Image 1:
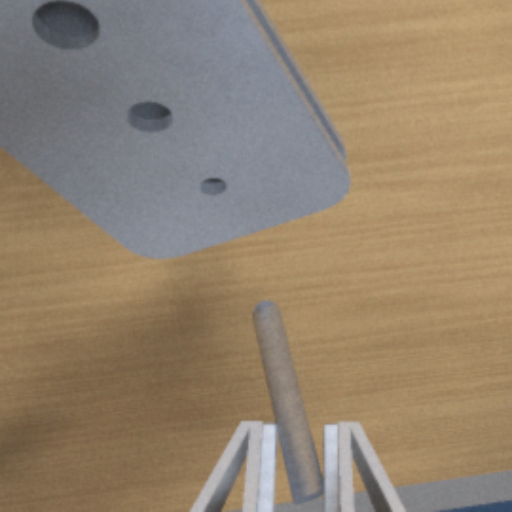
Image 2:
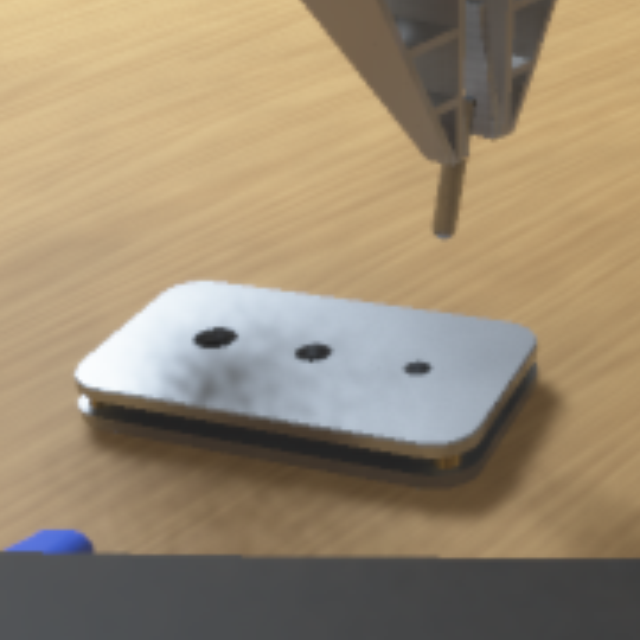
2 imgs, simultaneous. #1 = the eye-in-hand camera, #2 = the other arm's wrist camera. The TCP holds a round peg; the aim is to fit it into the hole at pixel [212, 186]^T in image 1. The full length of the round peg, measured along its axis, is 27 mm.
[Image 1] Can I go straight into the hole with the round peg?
No. Tilt the round peg's rear end 10.6° left and 3.4° towards the camera, pivoting on its tip. Shift the round peg 8 mm left and 1 mm away from the camera. Then push it straight in.
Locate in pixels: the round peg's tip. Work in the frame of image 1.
[263, 302]
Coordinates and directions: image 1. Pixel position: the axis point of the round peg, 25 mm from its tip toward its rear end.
[305, 480]
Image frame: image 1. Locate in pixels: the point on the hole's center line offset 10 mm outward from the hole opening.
[212, 234]
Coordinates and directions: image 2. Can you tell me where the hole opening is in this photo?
[417, 368]
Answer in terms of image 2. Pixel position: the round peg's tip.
[442, 238]
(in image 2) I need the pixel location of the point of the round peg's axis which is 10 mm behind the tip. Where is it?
[450, 187]
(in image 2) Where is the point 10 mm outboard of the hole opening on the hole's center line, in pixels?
[415, 320]
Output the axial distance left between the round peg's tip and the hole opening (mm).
23 mm
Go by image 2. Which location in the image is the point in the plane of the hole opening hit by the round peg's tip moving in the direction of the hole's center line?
[446, 351]
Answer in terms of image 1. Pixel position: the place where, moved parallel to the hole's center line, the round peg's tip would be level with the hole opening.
[257, 181]
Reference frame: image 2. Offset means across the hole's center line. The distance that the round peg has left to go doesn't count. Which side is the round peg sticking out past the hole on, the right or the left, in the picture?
right
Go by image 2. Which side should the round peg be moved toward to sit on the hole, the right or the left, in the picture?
left
